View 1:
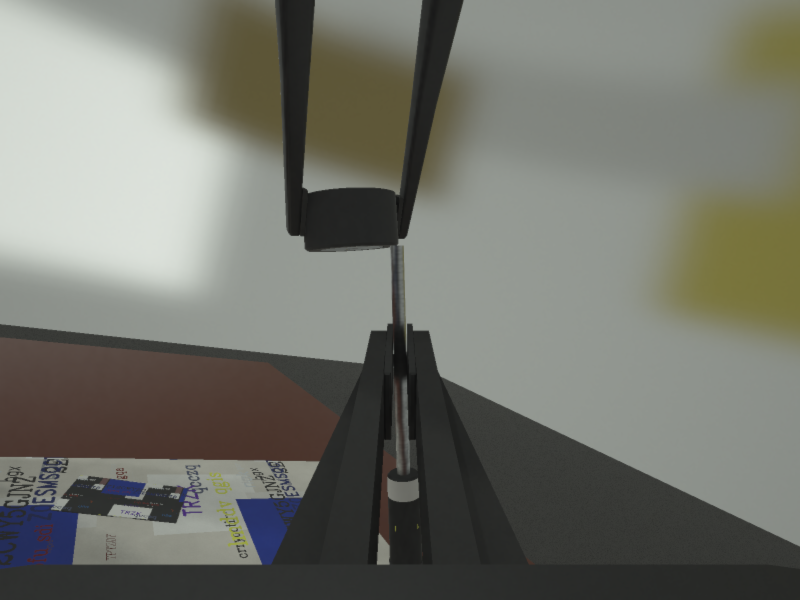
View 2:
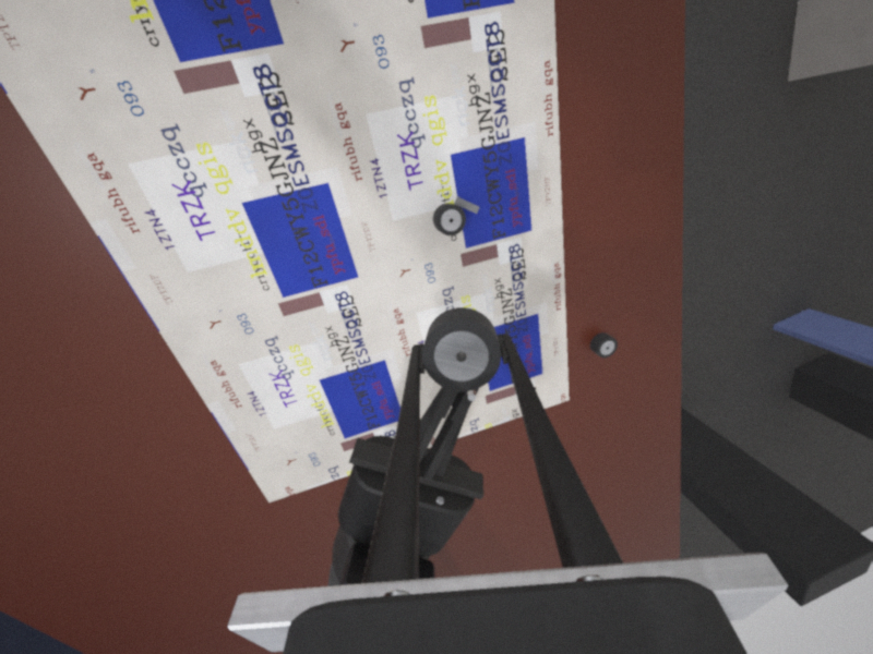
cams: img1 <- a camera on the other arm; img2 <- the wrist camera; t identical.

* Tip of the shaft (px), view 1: (396, 245)
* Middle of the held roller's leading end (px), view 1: (352, 248)
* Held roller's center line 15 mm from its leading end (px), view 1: (349, 201)
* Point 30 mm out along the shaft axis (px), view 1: (393, 132)
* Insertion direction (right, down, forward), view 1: [0.03, 1.00, 0.06]
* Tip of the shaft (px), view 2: (472, 397)
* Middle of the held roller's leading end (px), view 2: (461, 340)
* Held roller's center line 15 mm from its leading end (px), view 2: (461, 354)
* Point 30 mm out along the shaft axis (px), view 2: (476, 440)
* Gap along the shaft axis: 0.7 mm
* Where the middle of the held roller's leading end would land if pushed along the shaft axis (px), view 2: (461, 340)
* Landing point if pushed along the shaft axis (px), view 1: (352, 250)
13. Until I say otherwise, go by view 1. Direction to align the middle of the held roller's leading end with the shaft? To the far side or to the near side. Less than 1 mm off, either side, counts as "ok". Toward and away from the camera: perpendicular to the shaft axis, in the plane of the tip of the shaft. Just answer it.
Near side
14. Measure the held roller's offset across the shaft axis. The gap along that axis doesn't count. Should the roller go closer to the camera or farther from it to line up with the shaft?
Closer
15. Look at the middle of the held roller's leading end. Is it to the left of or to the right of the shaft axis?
Left
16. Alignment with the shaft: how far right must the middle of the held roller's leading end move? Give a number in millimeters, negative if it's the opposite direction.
13.1
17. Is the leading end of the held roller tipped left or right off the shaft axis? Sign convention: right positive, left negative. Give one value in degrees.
2
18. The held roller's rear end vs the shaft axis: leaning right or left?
Left
